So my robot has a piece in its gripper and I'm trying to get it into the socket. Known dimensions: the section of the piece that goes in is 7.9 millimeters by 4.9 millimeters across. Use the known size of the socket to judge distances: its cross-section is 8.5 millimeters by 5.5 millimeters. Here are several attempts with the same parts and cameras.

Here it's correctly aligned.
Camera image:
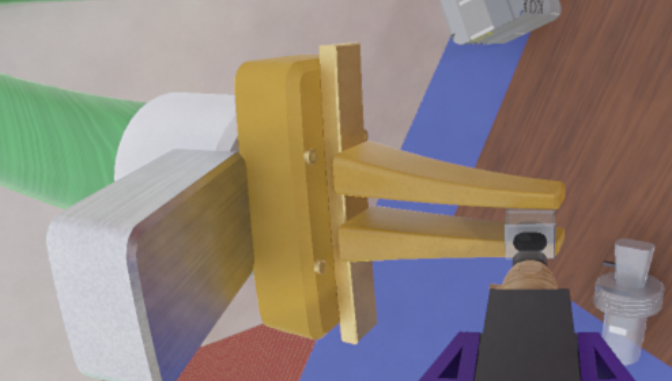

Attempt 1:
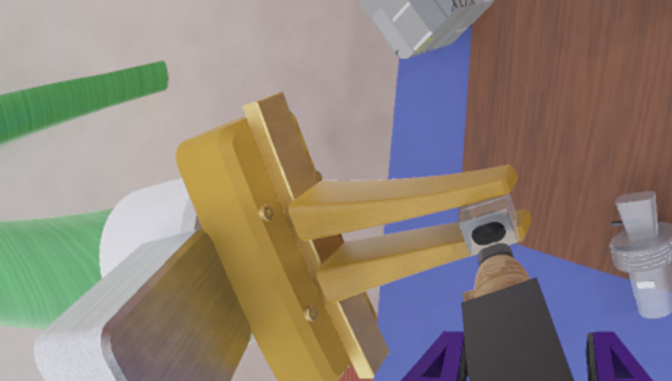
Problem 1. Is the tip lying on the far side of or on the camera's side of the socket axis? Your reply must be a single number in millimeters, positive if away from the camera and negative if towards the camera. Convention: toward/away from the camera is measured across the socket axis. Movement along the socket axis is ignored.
1.1
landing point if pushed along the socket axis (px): (494, 237)
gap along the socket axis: 9.5 mm

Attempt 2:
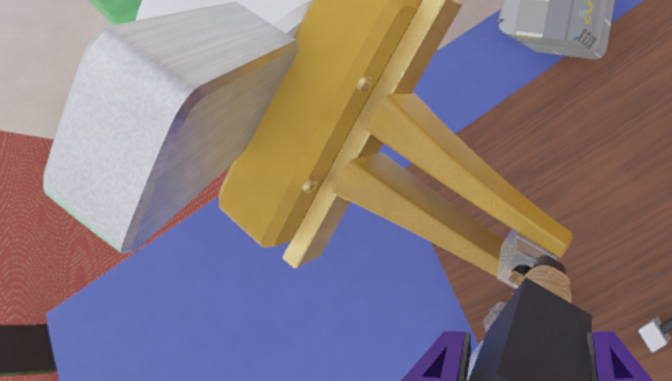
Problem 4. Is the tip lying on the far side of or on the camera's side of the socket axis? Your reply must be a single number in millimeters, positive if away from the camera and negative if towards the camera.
-6.8
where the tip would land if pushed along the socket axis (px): (549, 251)
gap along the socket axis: 9.7 mm

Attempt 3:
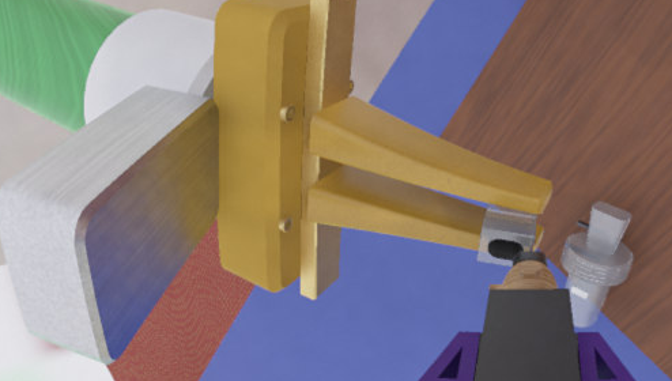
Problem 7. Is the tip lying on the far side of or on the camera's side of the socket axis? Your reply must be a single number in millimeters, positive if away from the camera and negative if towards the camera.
0.6
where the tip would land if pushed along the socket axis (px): (530, 254)
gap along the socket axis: 2.6 mm

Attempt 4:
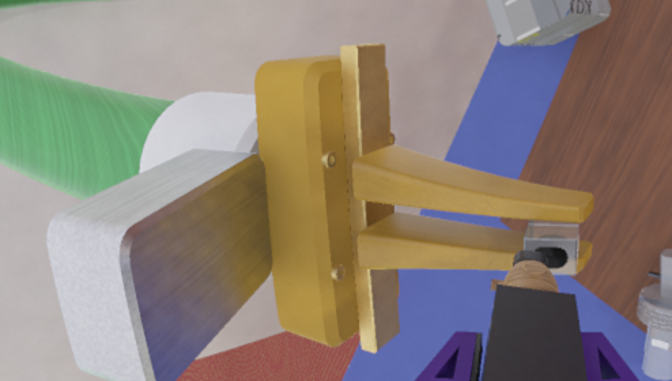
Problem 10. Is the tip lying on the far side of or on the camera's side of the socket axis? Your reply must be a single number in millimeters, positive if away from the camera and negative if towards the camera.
0.9
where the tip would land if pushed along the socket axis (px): (531, 257)
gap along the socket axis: 1.6 mm

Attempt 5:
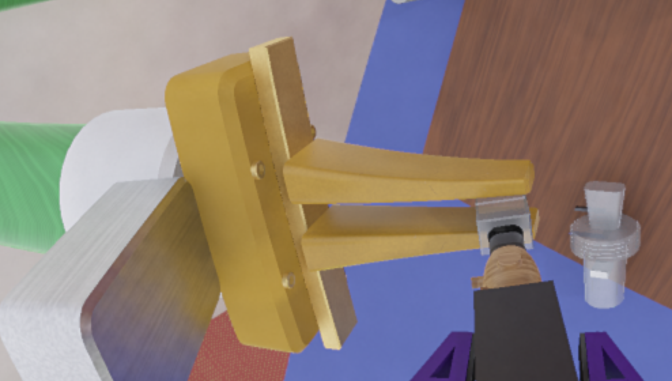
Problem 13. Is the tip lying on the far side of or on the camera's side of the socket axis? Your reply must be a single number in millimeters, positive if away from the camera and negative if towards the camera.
0.0
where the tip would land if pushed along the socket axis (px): (505, 236)
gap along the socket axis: 2.8 mm
